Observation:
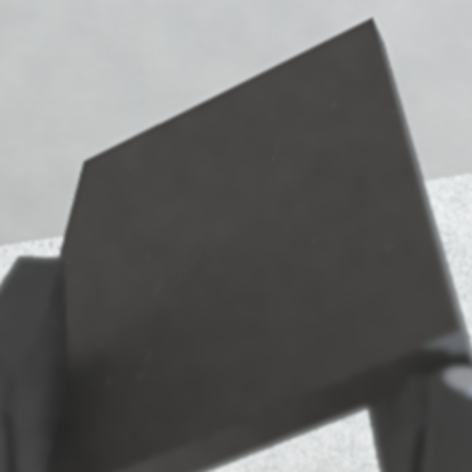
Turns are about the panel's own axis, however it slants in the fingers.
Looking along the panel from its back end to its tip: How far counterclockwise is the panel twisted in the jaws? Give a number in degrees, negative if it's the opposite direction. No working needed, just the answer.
29
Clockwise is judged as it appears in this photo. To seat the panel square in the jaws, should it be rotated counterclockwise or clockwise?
Clockwise
